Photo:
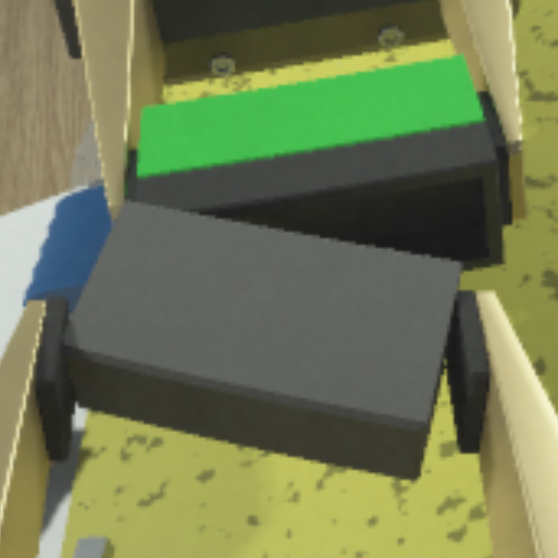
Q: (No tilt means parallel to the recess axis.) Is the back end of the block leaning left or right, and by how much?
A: Left, 19°
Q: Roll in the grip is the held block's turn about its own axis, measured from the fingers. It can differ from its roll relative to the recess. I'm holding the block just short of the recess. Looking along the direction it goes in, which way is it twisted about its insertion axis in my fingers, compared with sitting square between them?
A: Counterclockwise
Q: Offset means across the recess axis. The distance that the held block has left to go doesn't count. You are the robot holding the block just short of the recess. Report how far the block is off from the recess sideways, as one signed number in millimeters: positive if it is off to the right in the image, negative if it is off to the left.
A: -5 mm
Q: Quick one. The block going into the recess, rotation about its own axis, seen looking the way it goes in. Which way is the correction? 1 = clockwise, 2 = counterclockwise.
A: 2
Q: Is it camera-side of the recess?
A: Yes.
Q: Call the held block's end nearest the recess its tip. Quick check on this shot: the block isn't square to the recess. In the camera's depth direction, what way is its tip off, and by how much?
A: Toward the camera, 10°
